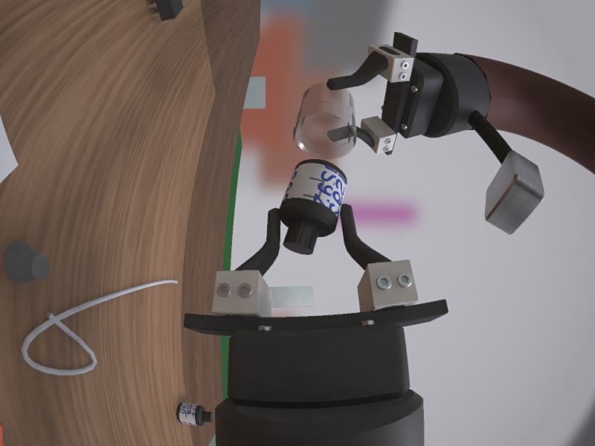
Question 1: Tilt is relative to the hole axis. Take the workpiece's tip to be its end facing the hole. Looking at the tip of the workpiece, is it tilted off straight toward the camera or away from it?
Toward

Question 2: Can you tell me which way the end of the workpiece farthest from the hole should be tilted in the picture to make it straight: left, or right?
Right

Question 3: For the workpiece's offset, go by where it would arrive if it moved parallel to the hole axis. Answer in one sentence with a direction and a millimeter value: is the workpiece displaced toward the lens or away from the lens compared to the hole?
It is displaced 7 mm away from the lens.
